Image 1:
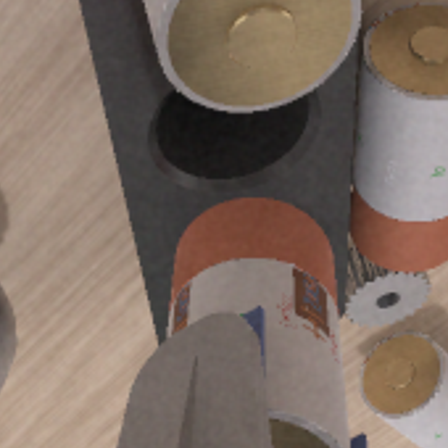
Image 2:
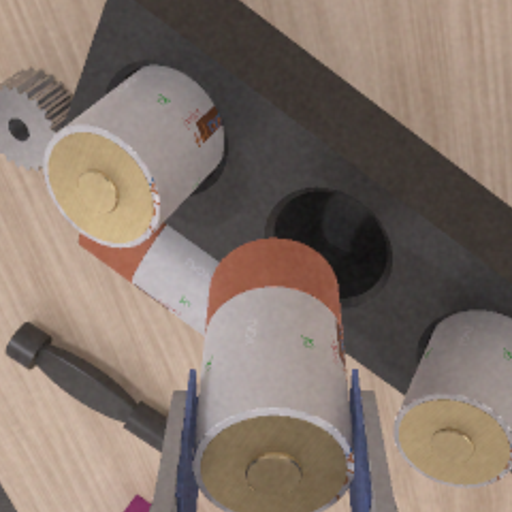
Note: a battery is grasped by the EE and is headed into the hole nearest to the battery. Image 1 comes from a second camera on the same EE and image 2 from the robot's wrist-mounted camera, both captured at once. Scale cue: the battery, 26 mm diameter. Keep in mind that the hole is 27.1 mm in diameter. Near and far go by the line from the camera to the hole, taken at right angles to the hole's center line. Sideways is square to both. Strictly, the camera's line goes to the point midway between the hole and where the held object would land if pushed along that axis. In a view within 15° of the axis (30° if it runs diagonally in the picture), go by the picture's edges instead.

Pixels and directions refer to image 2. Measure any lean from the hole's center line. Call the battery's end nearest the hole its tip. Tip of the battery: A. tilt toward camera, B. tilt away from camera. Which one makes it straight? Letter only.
A

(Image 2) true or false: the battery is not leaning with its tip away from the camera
false

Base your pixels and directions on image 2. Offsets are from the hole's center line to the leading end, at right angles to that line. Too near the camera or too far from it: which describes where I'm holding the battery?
Too near the camera.

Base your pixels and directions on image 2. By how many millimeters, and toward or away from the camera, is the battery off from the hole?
2.9 mm toward the camera.

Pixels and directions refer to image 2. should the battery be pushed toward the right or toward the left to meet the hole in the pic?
toward the right

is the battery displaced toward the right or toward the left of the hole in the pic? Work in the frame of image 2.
toward the left

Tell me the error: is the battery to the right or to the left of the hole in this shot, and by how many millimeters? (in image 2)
To the left, 4.1 millimeters

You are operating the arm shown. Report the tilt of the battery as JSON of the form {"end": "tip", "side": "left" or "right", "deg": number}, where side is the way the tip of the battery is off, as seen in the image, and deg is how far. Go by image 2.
{"end": "tip", "side": "left", "deg": 19}

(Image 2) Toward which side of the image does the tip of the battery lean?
Left
